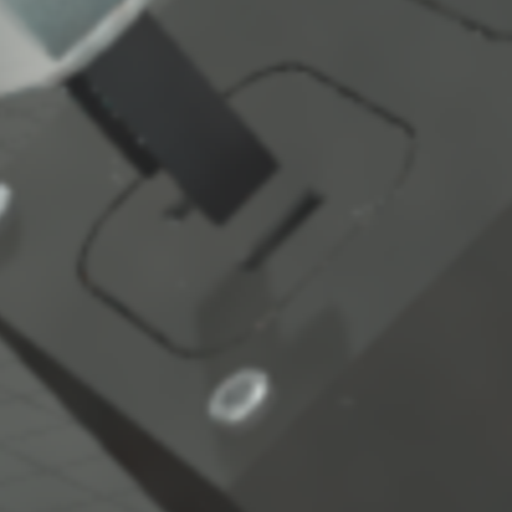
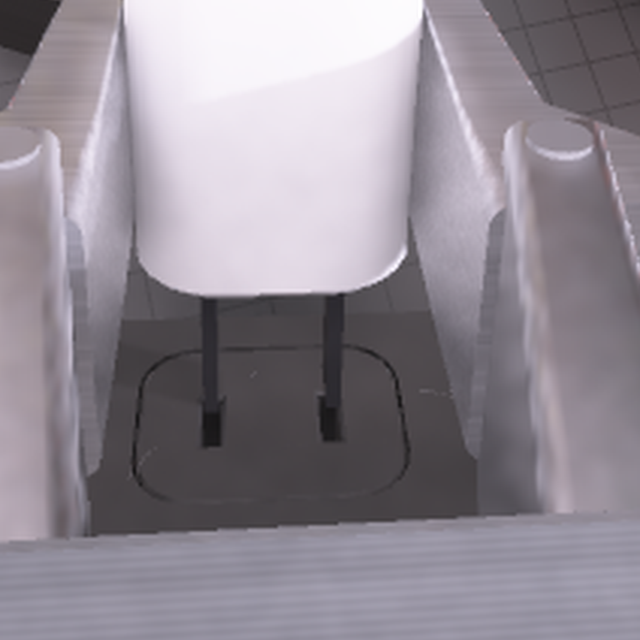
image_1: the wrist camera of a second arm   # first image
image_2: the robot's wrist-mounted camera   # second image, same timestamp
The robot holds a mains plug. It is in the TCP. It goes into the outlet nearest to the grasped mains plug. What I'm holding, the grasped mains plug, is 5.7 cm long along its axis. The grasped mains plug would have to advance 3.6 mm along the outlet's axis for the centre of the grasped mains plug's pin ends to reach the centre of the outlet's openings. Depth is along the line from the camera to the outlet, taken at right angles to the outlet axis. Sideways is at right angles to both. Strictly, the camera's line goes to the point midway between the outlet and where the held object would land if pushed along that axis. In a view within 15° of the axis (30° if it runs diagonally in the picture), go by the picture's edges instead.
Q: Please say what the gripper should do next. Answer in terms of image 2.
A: It's lined up and straight, so guide it straight in.
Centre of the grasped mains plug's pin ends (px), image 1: (212, 173)
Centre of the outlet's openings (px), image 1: (242, 206)
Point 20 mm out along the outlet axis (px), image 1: (75, 15)
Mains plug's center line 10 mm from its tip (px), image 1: (129, 78)
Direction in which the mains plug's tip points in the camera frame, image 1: [0.56, 0.62, 0.55]
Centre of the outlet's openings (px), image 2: (271, 417)
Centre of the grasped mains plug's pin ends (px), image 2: (271, 391)
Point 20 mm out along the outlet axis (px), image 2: (272, 267)
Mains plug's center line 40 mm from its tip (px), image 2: (274, 57)
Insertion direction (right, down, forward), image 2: [-0.04, 0.89, 0.44]
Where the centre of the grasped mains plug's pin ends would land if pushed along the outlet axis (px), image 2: (271, 417)
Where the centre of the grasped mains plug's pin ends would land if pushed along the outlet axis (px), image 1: (241, 207)
